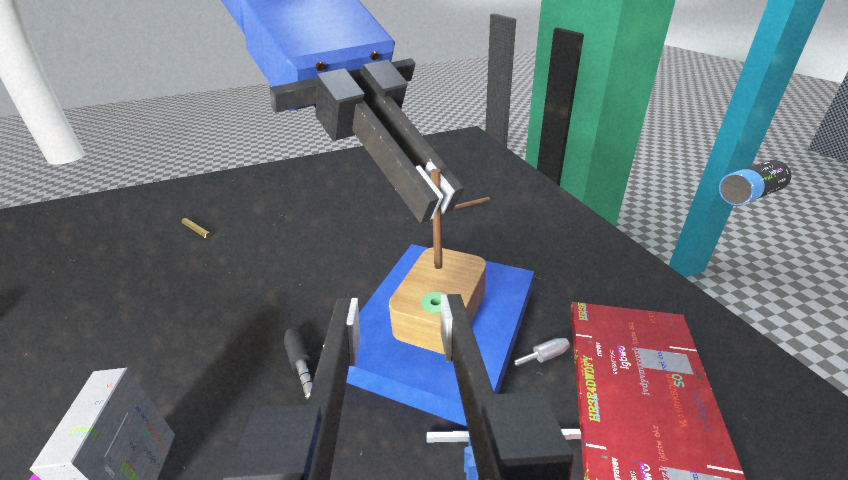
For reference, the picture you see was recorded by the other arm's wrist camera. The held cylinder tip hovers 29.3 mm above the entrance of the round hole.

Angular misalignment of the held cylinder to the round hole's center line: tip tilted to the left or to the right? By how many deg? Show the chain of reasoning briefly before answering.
Tip at (438, 266)
50 mm back along its center line: (436, 189)
If it were straight, that would be at (436, 189)
The difference has a component of 0.0 px to the right
At about 1.99 px/mm, that's 0.0 / 1.99 = 0.0 mm
Its rear end leans asin(0.0 / 50) = 0° that way
=> 0 degrees
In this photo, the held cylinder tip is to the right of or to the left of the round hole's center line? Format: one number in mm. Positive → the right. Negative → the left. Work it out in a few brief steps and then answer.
Tip at (438, 266), round hole at (435, 301)
Gap along the axis ≈ 29.3 mm
Pushed straight in, it lands at (439, 303)
Its miss has a component of 4.0 px to the right
Scale that way ≈ 1.63 px/mm
Offset = 4.0 / 1.63 = 2.5 mm
=> 2.5
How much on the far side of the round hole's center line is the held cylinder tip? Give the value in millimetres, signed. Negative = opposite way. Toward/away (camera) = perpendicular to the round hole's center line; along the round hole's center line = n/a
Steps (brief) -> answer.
Tip at (438, 266), round hole at (435, 301)
Gap along the axis ≈ 29.3 mm
Pushed straight in, it lands at (439, 303)
Its miss has a component of 2.1 px nearer to the camera
Scale that way ≈ 1.14 px/mm
Offset = 2.1 / 1.14 = 1.8 mm
=> -1.8
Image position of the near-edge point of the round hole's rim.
(435, 305)
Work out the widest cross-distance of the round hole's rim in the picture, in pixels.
11
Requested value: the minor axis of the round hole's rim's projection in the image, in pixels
7
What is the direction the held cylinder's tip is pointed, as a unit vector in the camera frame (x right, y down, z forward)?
[0.03, 0.82, 0.58]
